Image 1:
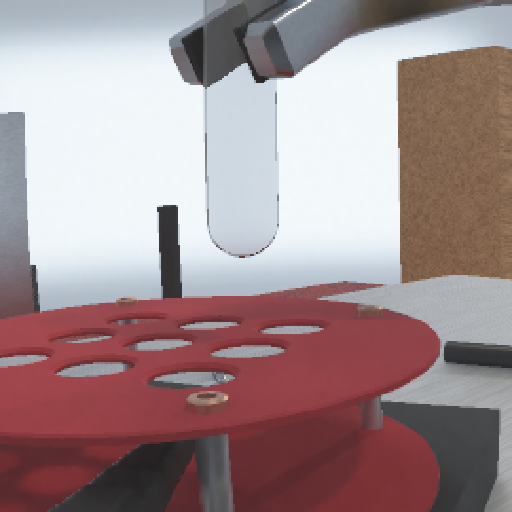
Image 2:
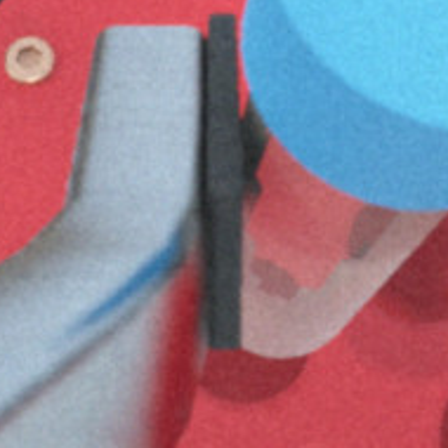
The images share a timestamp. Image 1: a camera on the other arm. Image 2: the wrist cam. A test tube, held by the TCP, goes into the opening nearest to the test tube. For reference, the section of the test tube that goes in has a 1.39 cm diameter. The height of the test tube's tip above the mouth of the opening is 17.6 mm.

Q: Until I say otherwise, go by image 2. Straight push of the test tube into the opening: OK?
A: Yes. It's lined up and straight, so slide it straight in.
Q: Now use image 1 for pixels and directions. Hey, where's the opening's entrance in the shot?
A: (247, 346)
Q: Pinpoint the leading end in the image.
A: (244, 256)
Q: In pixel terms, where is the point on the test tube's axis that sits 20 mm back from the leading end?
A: (241, 152)
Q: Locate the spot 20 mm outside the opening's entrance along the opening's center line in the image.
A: (243, 244)
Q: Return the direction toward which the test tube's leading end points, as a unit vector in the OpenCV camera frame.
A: [0.02, 0.99, 0.16]
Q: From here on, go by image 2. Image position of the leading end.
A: (269, 290)
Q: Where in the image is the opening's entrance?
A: (244, 324)
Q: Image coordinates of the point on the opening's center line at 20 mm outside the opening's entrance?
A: (267, 278)
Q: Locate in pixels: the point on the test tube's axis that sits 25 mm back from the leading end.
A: (312, 211)
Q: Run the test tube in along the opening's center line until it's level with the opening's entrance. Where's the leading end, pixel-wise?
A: (248, 328)
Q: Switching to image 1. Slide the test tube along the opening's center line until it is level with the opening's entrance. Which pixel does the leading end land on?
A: (248, 346)
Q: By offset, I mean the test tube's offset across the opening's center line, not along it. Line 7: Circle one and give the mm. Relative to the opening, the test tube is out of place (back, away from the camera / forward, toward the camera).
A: Back, away from the camera, 1 mm
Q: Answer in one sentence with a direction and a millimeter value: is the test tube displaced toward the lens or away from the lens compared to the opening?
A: It is displaced 1 mm away from the lens.
